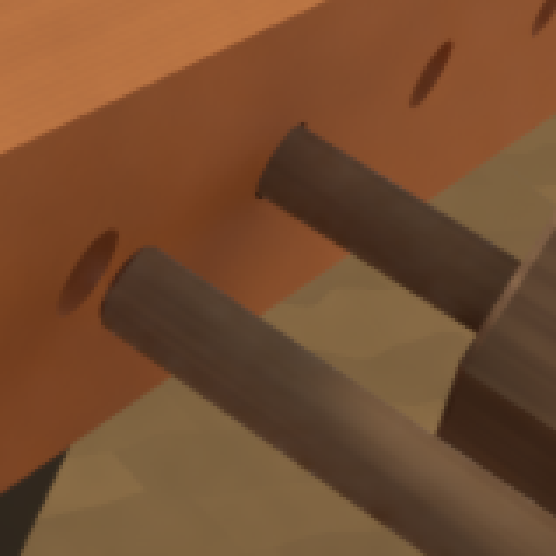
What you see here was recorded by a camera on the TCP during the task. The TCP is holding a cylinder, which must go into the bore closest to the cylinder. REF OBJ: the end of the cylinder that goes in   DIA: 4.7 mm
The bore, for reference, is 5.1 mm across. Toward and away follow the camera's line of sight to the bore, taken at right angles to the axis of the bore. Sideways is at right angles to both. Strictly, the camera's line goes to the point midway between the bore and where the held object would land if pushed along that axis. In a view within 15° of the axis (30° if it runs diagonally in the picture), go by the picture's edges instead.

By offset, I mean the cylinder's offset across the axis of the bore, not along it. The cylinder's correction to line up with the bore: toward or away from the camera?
Away
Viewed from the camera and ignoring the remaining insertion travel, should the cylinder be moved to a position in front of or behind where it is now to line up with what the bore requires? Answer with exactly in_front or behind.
behind
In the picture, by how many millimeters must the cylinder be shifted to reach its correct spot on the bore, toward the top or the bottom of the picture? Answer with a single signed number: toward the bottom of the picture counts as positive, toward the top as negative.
+1 mm
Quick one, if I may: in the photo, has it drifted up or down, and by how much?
Up, 1 mm
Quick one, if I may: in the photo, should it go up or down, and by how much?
Down, 1 mm
